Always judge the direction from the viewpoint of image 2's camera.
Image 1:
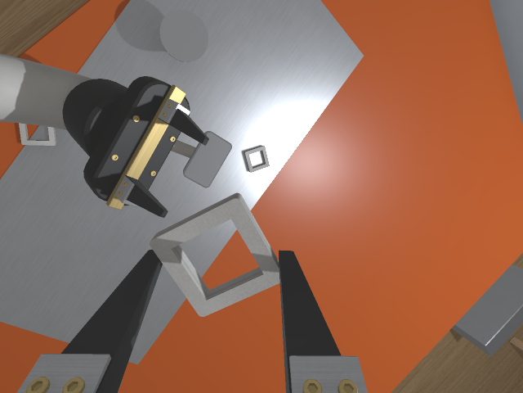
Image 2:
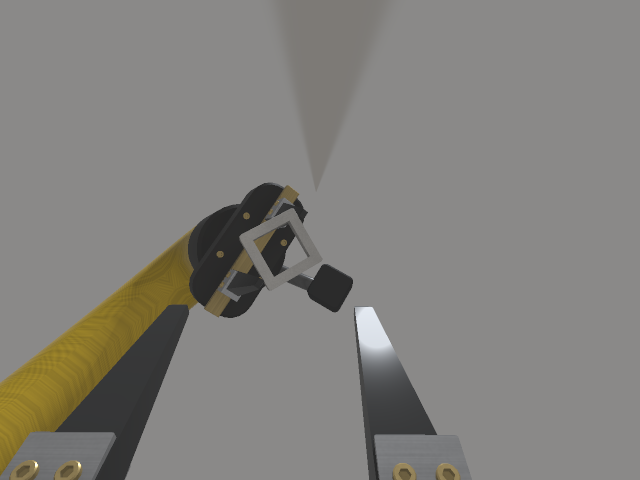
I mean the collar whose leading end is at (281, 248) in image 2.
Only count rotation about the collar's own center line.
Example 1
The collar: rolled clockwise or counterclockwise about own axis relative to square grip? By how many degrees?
clockwise, 28°
